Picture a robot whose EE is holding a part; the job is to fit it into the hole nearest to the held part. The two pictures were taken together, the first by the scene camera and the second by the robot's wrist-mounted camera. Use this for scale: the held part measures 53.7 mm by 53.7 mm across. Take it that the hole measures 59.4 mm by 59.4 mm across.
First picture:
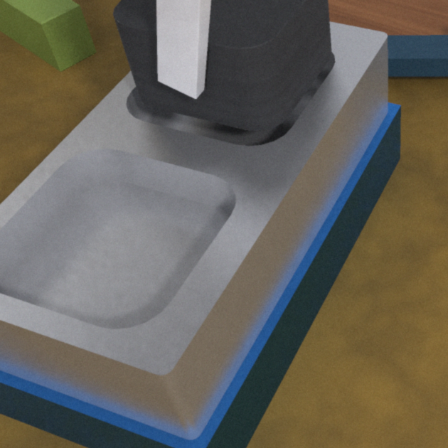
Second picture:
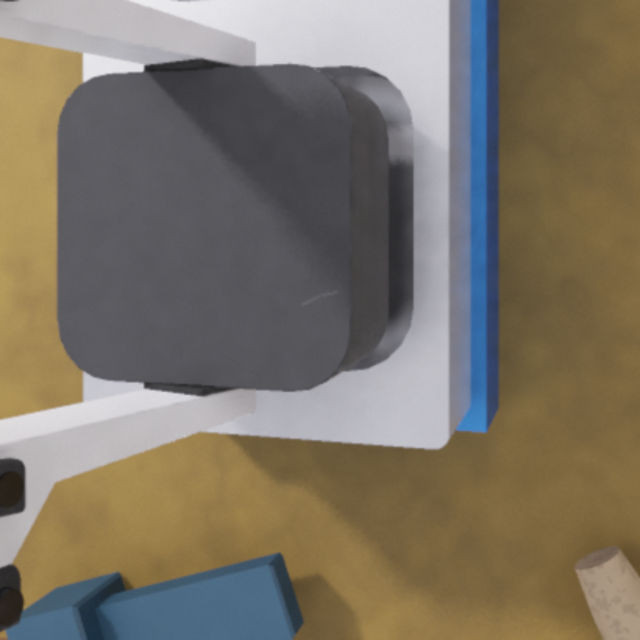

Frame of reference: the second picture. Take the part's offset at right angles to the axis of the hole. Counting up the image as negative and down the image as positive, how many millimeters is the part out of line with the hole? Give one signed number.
+1.4 mm
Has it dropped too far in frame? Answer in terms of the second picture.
Yes
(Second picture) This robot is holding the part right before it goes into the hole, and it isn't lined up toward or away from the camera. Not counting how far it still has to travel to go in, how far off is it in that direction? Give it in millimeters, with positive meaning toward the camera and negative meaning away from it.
-1.5 mm
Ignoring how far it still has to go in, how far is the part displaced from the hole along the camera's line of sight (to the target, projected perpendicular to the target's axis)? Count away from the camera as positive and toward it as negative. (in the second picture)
+1.5 mm
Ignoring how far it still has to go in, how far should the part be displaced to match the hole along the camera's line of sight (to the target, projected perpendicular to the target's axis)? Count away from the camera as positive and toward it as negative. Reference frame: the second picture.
-1.5 mm
